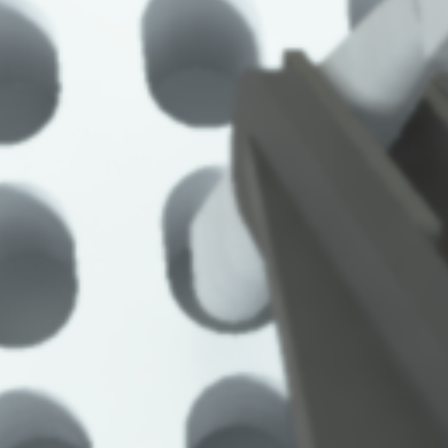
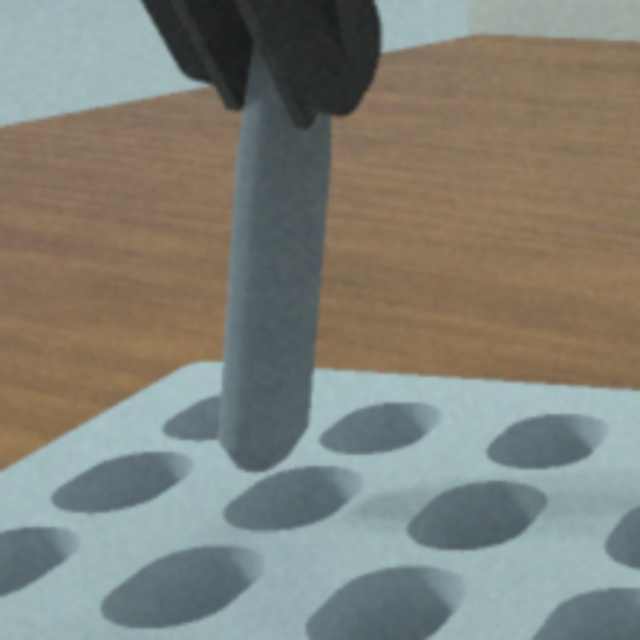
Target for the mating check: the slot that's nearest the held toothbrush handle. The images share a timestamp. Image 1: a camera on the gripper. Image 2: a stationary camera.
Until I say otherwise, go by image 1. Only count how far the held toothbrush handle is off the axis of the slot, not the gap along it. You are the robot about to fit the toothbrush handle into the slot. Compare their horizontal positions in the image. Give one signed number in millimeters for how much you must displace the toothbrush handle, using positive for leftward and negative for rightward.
-1.3 mm
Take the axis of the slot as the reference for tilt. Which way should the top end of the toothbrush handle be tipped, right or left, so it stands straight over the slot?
It should be tipped left.
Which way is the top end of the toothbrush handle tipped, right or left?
It's tipped right.
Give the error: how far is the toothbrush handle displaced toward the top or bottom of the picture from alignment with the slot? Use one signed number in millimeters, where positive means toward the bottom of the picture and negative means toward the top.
+4.7 mm
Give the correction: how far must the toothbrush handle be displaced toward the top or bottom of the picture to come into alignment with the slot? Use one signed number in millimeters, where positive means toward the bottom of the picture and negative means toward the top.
-4.7 mm
